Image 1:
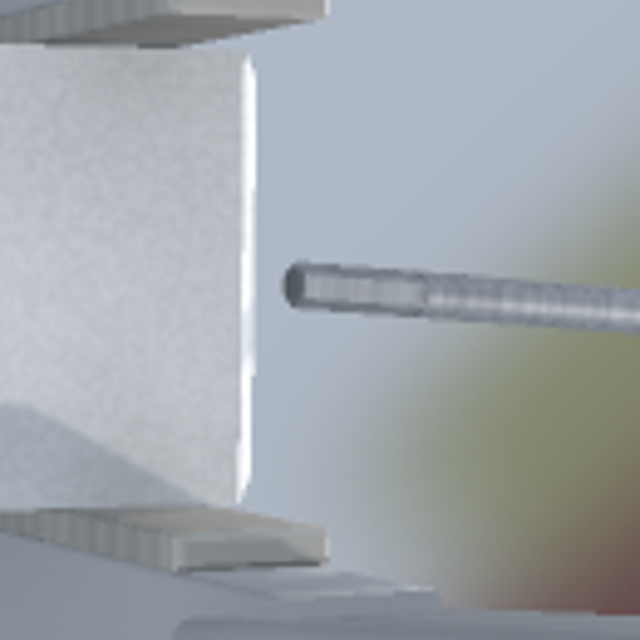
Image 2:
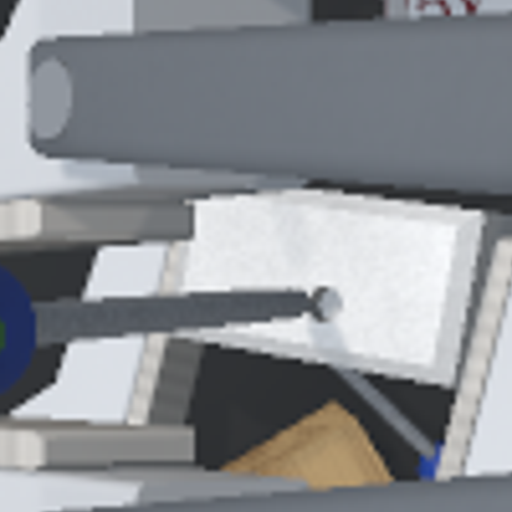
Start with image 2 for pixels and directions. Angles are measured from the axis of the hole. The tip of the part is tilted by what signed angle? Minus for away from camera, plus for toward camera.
-3.8°
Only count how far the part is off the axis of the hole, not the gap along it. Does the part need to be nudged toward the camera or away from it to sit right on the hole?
Toward it
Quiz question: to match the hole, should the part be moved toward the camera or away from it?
Toward it
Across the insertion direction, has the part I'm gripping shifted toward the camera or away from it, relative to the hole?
It has shifted away from the camera.
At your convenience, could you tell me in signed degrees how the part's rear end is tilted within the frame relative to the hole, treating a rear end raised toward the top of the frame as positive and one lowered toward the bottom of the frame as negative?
-1.9°
